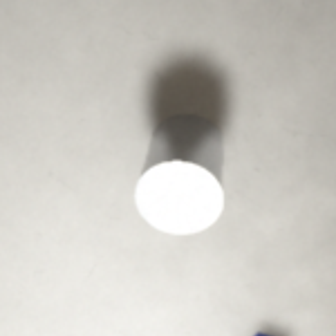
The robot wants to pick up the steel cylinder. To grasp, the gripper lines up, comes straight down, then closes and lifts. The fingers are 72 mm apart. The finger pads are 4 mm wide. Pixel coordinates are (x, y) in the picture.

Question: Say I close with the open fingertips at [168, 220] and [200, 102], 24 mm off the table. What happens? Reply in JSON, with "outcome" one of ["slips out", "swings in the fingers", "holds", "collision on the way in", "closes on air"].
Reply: {"outcome": "holds"}
